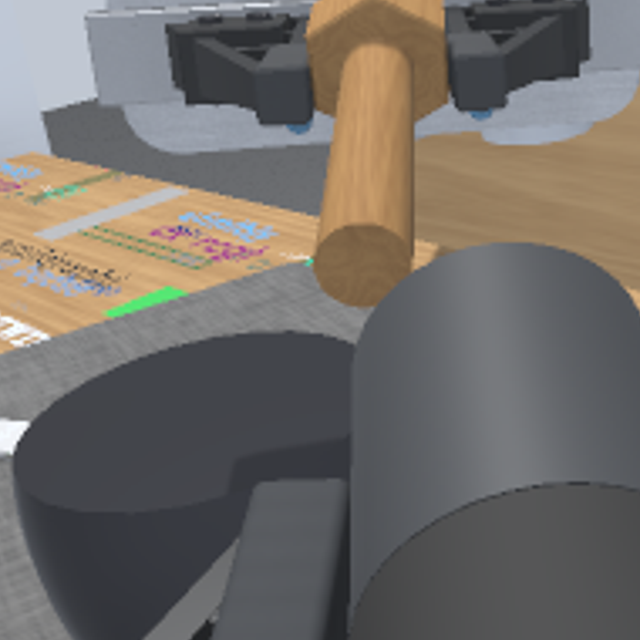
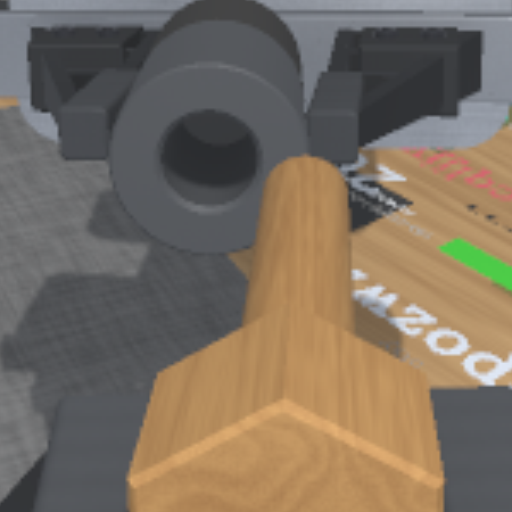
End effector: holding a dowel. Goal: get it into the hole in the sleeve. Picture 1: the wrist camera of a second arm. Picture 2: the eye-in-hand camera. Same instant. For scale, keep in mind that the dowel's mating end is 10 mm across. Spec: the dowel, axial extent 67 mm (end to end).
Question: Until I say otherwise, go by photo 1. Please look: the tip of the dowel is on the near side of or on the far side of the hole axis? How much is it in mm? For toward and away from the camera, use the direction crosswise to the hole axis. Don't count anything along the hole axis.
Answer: near side, 1 mm

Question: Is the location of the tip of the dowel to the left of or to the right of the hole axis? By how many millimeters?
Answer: left, 12 mm

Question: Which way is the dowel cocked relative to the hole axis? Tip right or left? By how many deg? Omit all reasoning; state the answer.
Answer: left, 2.4°
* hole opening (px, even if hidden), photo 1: (502, 367)
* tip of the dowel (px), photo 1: (363, 266)
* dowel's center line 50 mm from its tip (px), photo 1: (378, 77)
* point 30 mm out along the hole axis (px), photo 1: (474, 207)
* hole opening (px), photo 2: (209, 162)
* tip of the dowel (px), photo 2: (305, 196)
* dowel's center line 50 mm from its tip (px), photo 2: (293, 421)
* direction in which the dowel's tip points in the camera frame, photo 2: [0.03, -0.27, 0.96]
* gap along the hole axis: 18 mm
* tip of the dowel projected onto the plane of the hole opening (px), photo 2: (302, 152)
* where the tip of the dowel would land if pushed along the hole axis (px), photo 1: (363, 371)
